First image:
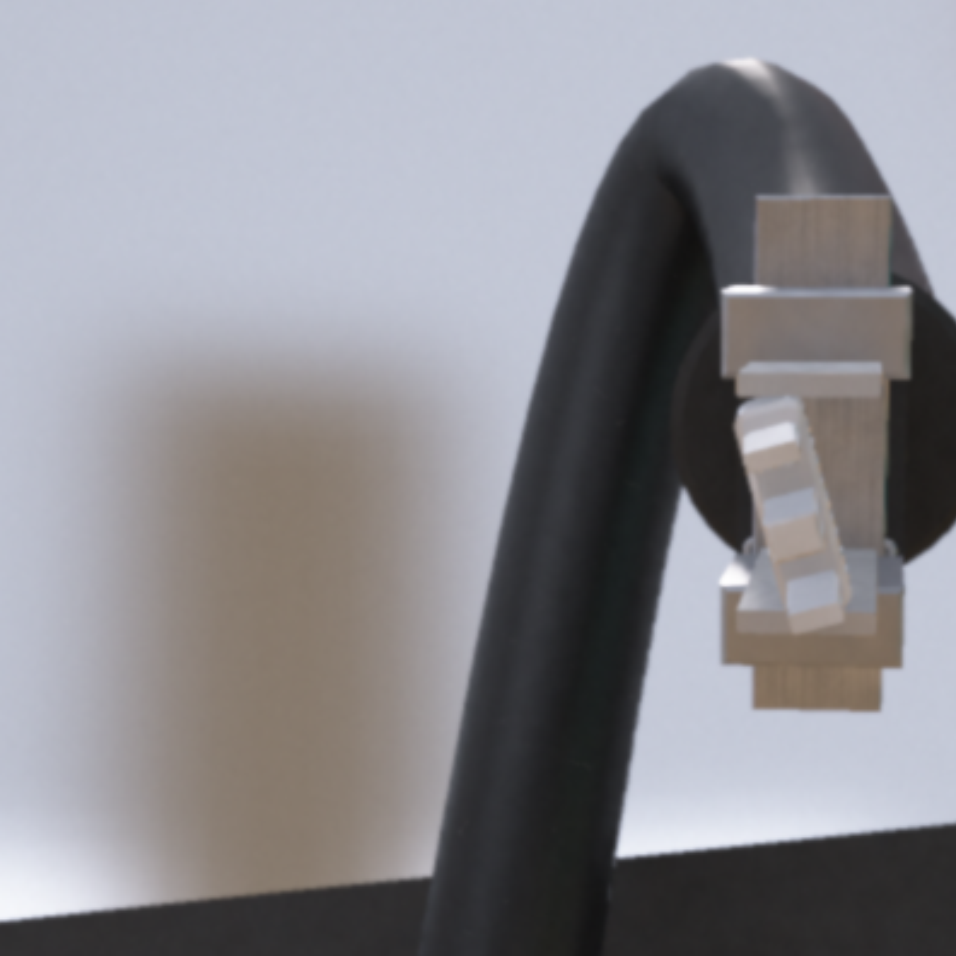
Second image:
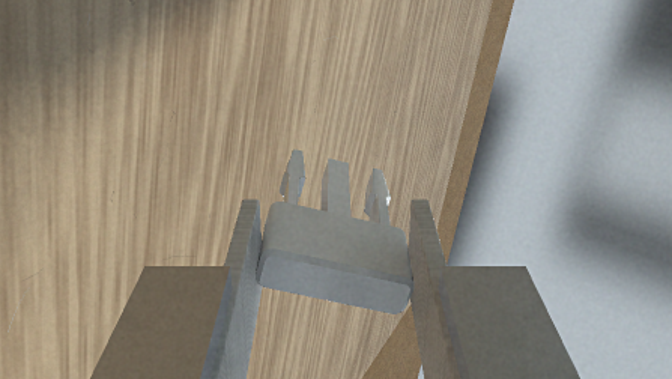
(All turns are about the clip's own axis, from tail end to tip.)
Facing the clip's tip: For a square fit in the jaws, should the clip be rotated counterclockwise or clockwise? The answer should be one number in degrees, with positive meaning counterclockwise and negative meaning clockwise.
-15.4
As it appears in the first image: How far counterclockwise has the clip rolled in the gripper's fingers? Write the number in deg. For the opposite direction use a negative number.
15.4
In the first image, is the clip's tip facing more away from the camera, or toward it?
Toward
